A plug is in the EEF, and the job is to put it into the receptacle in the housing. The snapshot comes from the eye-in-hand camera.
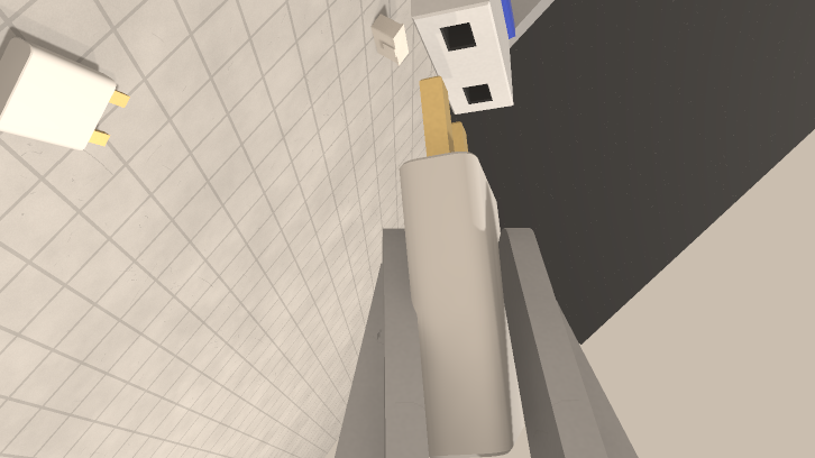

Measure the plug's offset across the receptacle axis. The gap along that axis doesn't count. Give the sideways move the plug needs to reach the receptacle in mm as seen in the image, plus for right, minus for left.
+5.1 mm
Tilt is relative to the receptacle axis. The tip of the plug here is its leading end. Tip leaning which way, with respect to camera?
Toward the camera.
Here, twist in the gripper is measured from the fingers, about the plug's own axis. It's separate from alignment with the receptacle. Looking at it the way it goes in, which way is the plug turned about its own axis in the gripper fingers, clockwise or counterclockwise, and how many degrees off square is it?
18° counterclockwise
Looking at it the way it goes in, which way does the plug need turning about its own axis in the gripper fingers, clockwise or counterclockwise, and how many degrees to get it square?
18° clockwise
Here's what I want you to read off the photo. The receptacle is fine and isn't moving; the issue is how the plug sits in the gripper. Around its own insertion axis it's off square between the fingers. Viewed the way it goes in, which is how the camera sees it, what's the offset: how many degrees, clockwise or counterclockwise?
18 degrees counterclockwise
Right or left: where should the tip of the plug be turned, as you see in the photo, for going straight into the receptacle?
right
